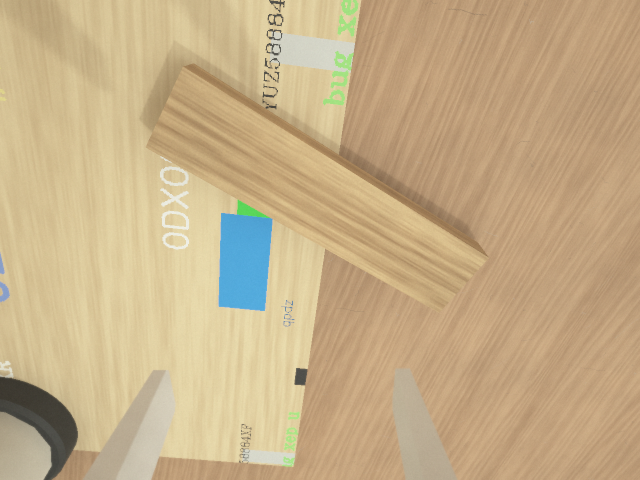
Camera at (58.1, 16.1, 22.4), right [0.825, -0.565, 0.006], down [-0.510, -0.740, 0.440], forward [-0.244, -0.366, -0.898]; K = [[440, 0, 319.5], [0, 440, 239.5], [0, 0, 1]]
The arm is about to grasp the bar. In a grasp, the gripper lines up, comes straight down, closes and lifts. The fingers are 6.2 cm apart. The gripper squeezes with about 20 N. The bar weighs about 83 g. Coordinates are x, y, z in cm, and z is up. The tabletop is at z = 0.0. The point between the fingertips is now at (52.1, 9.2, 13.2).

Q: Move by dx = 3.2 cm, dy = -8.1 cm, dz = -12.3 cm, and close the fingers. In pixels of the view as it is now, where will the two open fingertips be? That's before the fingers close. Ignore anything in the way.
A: (370, 292) and (477, 292)

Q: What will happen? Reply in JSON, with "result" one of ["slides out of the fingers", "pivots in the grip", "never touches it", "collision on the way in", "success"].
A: {"result": "slides out of the fingers"}

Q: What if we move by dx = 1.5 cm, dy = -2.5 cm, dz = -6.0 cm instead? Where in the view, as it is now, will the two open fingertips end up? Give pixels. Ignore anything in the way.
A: (282, 301) and (432, 300)

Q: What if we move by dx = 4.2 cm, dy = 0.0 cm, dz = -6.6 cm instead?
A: (302, 215) and (460, 215)

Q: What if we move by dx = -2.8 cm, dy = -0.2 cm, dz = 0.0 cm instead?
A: (106, 432) and (314, 431)

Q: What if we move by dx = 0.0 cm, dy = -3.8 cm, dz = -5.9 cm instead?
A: (272, 339) and (415, 338)

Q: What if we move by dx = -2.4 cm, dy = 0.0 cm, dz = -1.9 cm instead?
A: (136, 374) and (323, 373)

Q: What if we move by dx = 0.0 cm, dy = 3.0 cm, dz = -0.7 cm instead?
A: (103, 297) and (333, 296)
